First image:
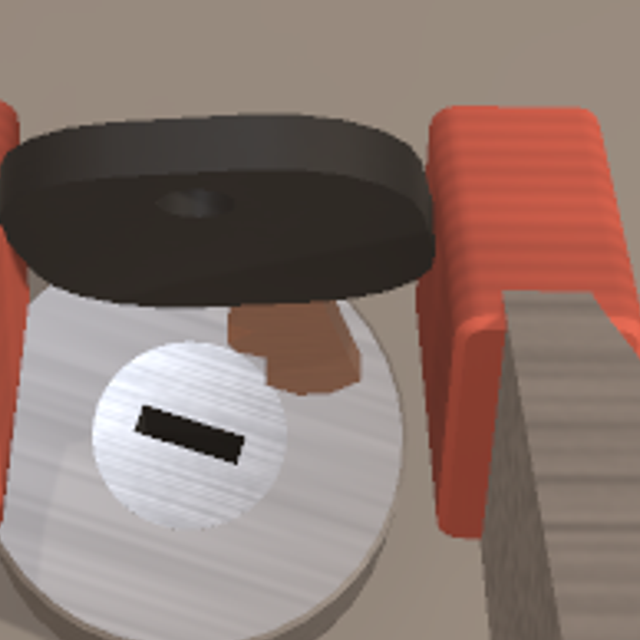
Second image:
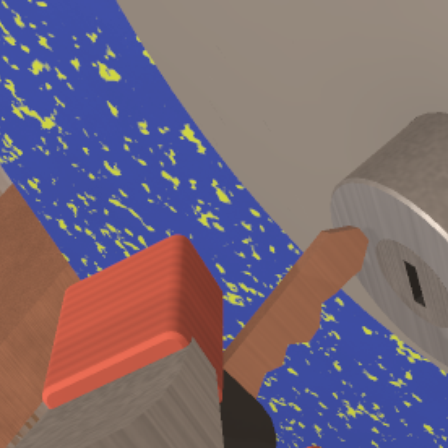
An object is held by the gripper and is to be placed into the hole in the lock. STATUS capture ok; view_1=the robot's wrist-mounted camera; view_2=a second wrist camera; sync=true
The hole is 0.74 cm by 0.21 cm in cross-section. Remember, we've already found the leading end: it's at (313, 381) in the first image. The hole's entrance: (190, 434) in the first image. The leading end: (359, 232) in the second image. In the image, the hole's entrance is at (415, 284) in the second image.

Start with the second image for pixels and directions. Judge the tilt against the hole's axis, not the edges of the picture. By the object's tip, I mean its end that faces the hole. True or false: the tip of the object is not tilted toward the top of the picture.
False

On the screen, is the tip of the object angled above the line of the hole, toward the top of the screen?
Yes

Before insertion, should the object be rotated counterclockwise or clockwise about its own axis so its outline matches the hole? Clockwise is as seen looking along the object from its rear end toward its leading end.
clockwise
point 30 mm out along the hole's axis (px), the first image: (186, 291)

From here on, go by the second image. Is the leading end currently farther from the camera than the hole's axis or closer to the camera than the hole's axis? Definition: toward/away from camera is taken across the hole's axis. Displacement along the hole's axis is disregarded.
closer

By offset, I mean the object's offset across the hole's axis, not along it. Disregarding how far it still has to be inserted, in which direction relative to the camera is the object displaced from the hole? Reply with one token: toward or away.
toward
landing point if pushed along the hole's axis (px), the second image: (370, 223)
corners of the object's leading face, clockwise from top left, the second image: (349, 225), (358, 227), (368, 240), (359, 237)
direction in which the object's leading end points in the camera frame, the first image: [0.13, 0.29, 0.95]
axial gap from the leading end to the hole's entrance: 0.0018 m
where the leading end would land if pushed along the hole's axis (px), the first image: (312, 388)
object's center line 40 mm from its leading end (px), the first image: (198, 178)

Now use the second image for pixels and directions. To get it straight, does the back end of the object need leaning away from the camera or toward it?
Toward the camera

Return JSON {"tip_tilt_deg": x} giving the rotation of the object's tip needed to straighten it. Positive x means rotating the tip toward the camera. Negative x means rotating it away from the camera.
{"tip_tilt_deg": -5}
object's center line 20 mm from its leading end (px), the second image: (251, 366)
